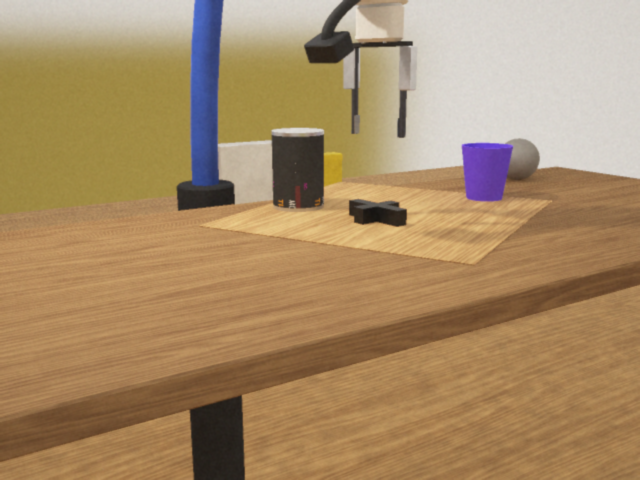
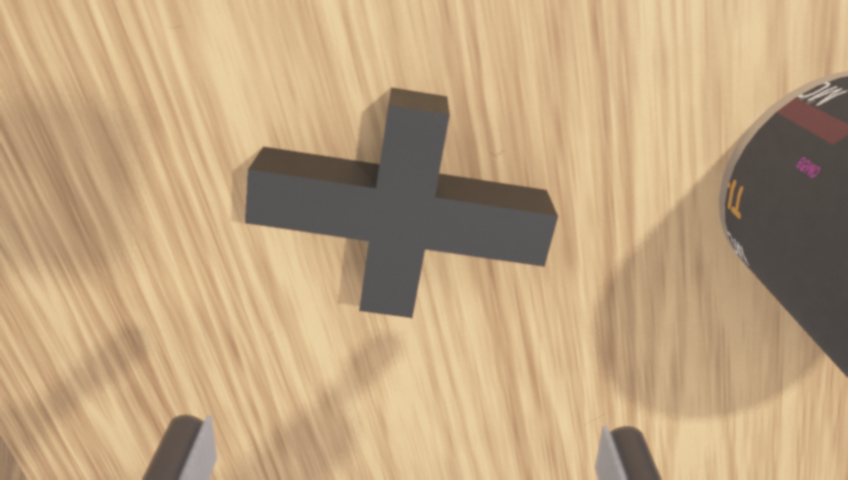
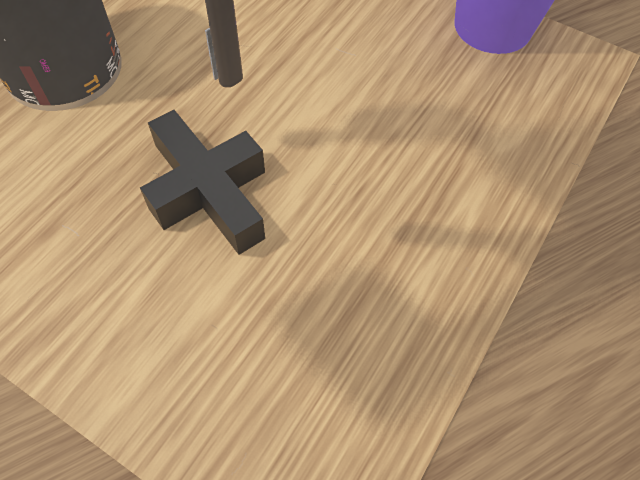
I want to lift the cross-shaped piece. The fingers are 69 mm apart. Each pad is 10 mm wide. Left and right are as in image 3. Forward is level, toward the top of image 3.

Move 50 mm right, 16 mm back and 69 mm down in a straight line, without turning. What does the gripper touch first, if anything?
Nothing
